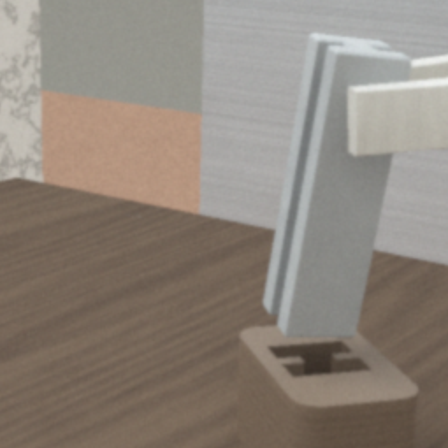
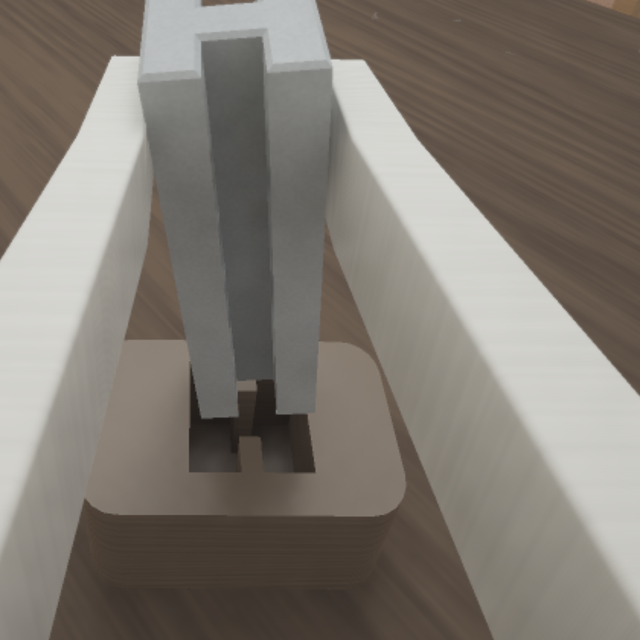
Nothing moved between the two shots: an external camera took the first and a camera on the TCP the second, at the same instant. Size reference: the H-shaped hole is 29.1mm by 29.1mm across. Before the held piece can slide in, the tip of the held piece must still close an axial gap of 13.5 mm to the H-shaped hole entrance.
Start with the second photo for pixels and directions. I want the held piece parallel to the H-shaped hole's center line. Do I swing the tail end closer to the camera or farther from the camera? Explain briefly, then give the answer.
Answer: If it were straight, the held piece would be seen about 35° from end-on
It's seen about 29° from end-on
Its tail end leans 35 - 29 = 6° closer to the camera, so its tip points farther from the camera
Answer: farther
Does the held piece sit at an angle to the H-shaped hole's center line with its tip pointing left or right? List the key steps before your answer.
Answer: Tip at (254, 364)
50 mm back along its center line: (244, 230)
If it were straight, that would be at (272, 212)
The difference has a component of 24.6 px left
At about 5.21 px/mm, that's 24.6 / 5.21 = 4.7 mm
Its tail end leans asin(4.7 / 50) = 5° that way, so its tip points right
Answer: right
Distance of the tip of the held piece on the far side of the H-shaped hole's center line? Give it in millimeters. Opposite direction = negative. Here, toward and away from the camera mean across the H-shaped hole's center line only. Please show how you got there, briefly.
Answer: The second photo: tip at (254, 364), H-shaped hole at (248, 413)
The first photo: tip at (307, 322), H-shaped hole at (318, 358)
Let g be the gap along the axis, d the offset away from the second photo's camera, and s the offset to the right in the second photo
s ≈ 0.0 mm
In the second photo it looks 10.7 mm out along the axis: 0.52 g + 0.86 d = 10.7
In the first photo it looks 12.2 mm out along the axis: 0.93 g - 0.07 d + 0.36 s = 12.2
Solving: g = 13.4 mm, d = 4.3 mm
Answer: 4.3
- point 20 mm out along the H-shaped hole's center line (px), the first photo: (321, 304)
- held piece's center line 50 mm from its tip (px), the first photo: (333, 186)
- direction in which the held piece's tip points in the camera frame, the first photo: [-0.17, 0.92, 0.36]
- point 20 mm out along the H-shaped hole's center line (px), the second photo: (254, 364)
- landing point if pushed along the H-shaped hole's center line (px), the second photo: (250, 396)
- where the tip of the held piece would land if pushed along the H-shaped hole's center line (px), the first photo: (305, 358)
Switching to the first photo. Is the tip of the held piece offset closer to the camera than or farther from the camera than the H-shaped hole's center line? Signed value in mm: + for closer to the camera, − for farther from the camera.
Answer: 0.9
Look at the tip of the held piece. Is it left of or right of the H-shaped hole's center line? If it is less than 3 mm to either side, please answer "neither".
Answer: left
